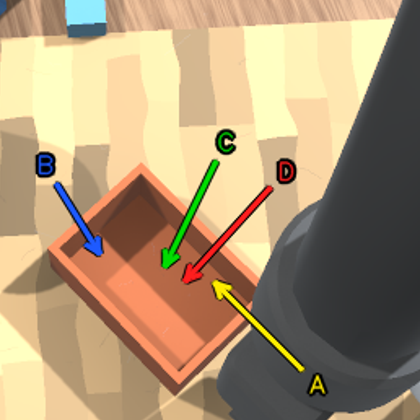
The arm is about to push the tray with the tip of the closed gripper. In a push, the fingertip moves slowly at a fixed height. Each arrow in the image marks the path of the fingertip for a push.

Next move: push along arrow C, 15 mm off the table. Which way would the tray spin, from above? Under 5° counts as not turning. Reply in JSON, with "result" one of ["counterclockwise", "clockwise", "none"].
{"result": "none"}
